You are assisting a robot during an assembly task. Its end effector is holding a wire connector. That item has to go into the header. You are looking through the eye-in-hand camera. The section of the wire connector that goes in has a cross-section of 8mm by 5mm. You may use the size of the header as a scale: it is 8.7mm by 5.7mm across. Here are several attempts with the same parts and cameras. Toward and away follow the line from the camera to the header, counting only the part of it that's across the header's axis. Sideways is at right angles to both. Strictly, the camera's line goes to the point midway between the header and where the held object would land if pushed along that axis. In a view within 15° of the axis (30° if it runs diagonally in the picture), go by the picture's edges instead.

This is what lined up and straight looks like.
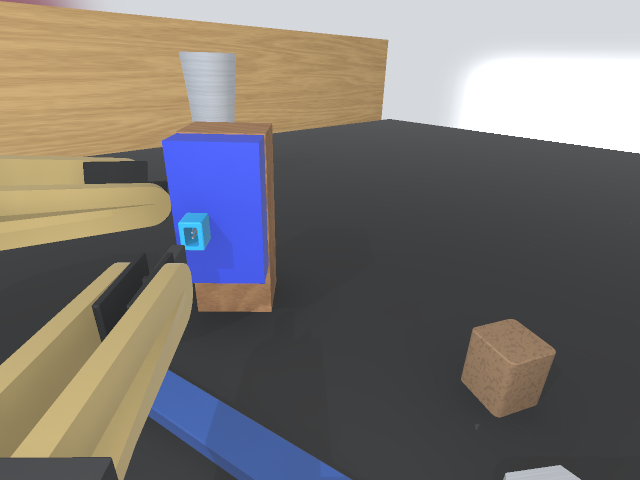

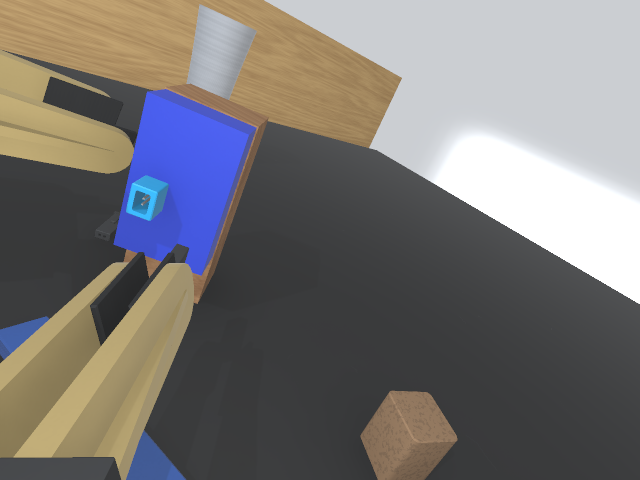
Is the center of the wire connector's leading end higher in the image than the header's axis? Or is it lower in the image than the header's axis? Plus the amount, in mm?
23 mm lower

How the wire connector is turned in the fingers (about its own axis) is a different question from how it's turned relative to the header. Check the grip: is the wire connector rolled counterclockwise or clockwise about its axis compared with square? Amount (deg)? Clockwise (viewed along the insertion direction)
21.9° clockwise

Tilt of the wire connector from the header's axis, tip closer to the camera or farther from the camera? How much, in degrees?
0.9° farther

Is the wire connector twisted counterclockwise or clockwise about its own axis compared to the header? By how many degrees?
0.4° clockwise
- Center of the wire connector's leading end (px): (180, 253)
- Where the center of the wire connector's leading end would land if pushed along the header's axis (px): (186, 246)
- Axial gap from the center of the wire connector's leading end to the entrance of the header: 7 mm

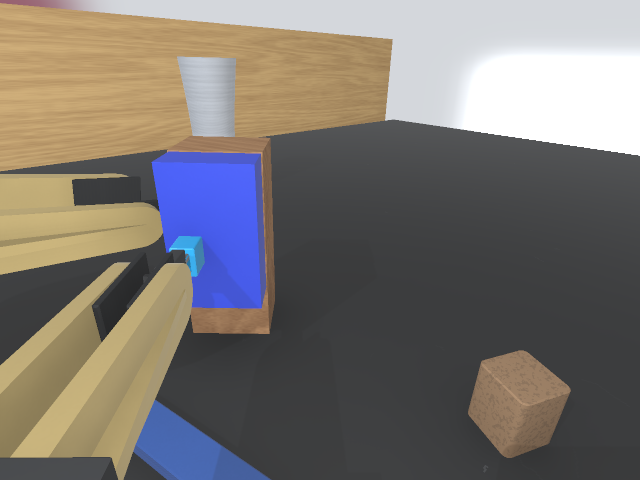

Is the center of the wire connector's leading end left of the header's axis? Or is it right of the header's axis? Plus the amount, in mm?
2 mm left

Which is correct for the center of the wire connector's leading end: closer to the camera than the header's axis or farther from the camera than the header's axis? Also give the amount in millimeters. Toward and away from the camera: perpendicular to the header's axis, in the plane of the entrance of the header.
3 mm closer

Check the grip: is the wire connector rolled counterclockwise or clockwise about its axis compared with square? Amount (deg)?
1.8° clockwise

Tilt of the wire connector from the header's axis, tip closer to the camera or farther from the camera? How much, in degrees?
5.8° farther

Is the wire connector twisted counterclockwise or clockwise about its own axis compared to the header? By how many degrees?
1.8° clockwise
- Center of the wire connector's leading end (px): (179, 258)
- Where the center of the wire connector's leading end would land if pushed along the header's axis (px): (182, 254)
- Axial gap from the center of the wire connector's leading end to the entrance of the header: 4 mm

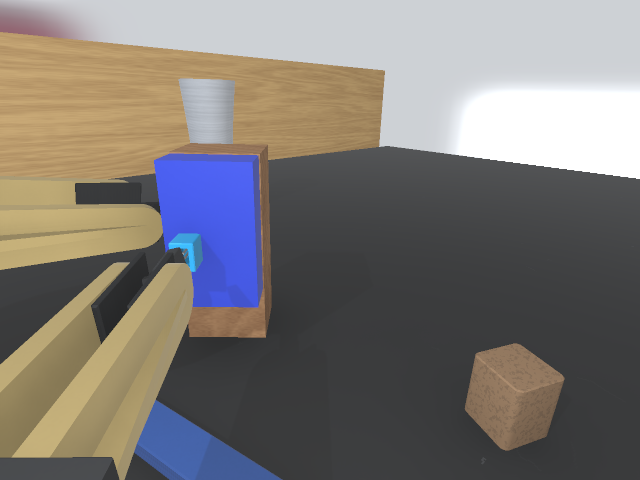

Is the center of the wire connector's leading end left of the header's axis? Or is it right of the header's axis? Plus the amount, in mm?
1 mm right

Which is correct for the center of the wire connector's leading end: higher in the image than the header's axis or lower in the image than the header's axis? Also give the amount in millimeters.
4 mm higher

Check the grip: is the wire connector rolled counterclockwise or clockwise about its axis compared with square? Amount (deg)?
13.3° counterclockwise

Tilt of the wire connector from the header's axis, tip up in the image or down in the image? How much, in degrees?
0.1° up

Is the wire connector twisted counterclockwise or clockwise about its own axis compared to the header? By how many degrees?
13.3° counterclockwise
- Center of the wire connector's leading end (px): (177, 257)
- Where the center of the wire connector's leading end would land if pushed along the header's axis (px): (183, 249)
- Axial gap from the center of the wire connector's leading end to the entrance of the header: 8 mm

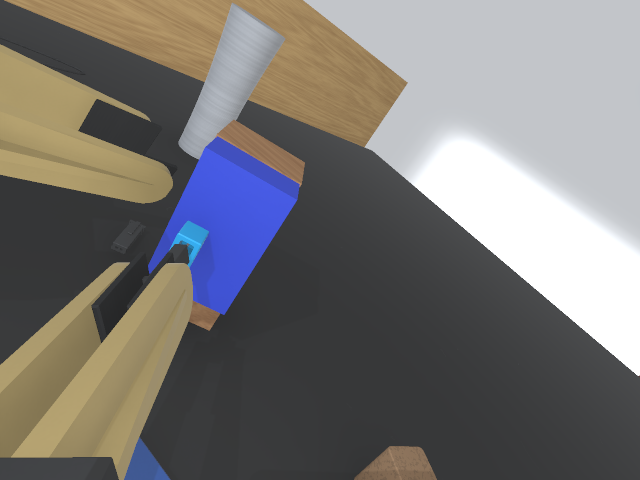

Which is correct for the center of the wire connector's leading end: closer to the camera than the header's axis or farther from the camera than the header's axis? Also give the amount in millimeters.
0 mm

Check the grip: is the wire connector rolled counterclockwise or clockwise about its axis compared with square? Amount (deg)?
0.0°

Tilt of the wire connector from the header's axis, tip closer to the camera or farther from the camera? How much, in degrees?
1.0° farther

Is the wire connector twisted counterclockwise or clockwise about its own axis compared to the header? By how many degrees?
30.4° counterclockwise
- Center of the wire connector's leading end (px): (182, 253)
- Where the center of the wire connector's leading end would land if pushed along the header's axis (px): (183, 251)
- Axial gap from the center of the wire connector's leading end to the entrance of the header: 2 mm

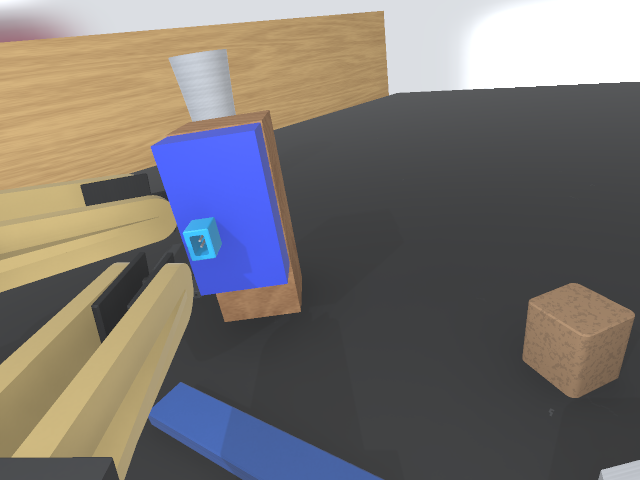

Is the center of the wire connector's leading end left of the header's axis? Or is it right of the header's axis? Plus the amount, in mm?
5 mm left

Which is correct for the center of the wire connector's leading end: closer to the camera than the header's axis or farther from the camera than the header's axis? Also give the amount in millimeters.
6 mm farther

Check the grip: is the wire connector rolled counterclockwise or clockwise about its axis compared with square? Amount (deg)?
10.5° counterclockwise

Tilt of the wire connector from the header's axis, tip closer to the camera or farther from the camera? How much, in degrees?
0.0°

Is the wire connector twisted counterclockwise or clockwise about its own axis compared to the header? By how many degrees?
0.8° counterclockwise
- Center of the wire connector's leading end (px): (179, 252)
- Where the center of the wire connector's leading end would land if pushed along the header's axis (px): (181, 250)
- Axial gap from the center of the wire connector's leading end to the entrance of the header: 2 mm

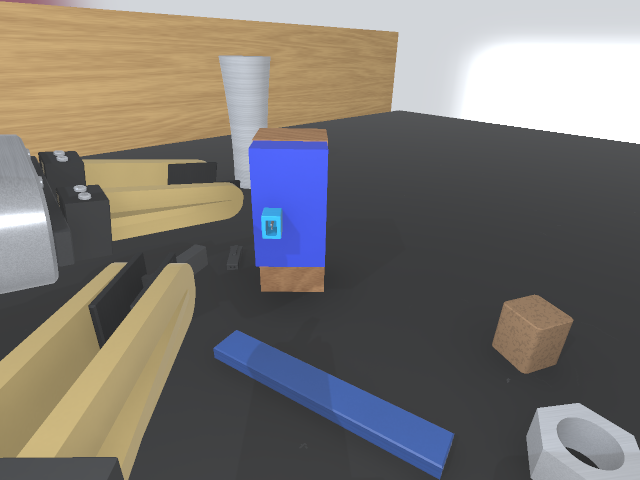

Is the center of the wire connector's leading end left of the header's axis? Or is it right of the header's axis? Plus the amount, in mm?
24 mm left

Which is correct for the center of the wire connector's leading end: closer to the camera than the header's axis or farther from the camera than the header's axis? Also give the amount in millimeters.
3 mm closer

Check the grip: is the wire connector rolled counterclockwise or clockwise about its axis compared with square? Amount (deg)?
0.1° counterclockwise

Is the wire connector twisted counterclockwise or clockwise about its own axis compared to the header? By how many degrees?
0.3° clockwise
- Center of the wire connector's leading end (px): (201, 254)
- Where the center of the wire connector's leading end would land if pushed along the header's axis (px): (227, 207)
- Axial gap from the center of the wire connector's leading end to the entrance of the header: 49 mm

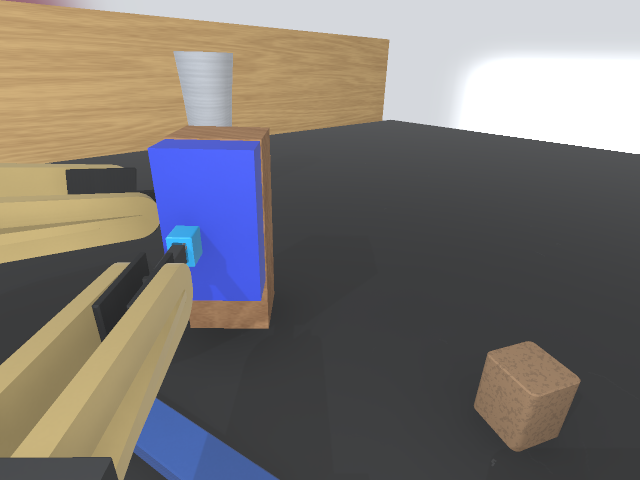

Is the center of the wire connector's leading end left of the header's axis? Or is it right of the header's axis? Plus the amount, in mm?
0 mm

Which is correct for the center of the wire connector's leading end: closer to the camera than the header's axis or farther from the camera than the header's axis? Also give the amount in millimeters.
0 mm

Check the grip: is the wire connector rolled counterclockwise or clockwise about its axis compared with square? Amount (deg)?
0.0°

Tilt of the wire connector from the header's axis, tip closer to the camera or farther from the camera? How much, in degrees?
0.1° closer

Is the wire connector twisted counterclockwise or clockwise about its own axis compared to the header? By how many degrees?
0.0°
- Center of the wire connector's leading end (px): (179, 253)
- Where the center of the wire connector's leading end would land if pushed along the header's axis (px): (180, 252)
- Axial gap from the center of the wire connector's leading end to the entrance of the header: 1 mm
